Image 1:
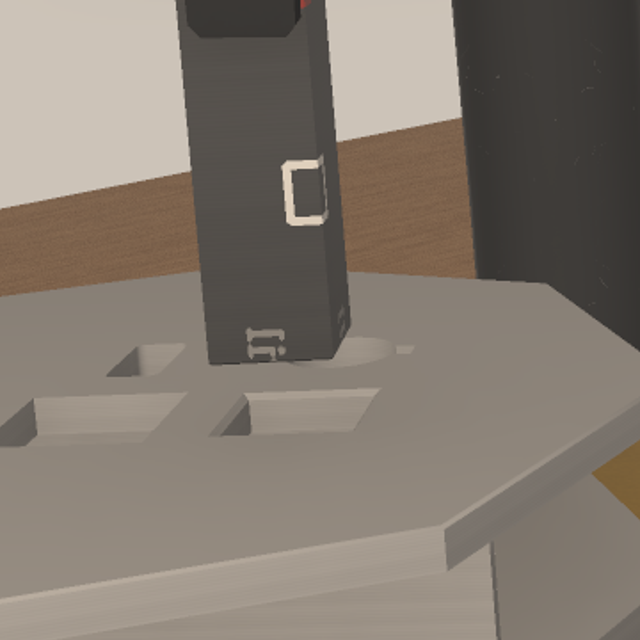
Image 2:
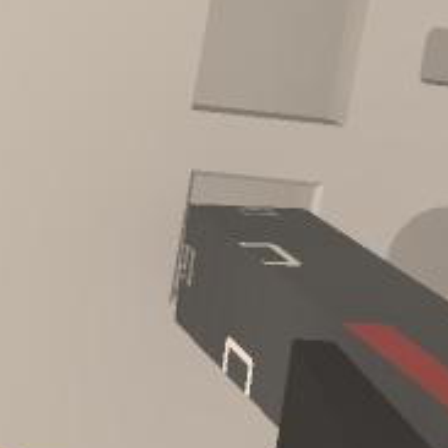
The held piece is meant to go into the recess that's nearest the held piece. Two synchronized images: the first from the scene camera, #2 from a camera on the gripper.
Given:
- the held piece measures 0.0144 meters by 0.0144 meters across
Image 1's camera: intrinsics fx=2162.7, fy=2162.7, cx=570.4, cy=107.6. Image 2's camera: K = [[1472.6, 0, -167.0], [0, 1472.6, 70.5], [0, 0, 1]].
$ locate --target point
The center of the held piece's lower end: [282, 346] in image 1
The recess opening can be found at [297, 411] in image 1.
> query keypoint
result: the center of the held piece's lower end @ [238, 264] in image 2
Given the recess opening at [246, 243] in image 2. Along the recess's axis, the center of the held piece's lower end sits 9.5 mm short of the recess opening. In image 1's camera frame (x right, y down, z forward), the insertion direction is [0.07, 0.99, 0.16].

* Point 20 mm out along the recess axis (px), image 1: [282, 249]
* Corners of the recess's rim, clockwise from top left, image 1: [248, 394], [374, 389], [349, 429], [215, 434]
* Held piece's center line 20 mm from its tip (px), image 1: [267, 179]
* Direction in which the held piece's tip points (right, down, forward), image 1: [0.06, 0.99, 0.16]
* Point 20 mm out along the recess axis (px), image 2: [315, 295]
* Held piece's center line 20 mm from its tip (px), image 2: [310, 322]
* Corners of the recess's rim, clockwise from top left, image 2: [196, 176], [317, 188], [295, 309], [175, 298]
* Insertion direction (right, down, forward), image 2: [-0.11, -0.18, 0.98]
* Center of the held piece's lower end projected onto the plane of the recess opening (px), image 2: [210, 241]
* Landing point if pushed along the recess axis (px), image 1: [289, 423]
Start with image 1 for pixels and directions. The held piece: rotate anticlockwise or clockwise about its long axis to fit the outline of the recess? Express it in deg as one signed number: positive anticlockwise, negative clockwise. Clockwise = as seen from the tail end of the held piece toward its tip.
-3
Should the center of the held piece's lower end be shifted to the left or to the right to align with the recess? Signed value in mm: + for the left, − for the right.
-1.1
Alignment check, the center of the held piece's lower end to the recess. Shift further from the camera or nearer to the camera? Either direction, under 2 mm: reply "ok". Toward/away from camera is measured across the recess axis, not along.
Further
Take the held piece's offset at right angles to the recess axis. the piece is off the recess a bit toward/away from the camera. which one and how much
toward, 4.7 mm
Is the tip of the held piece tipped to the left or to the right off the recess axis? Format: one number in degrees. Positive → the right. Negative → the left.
0
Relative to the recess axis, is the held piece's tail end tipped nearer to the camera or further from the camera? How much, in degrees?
0 deg
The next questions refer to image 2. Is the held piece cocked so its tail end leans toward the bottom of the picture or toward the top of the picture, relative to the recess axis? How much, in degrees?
0 deg
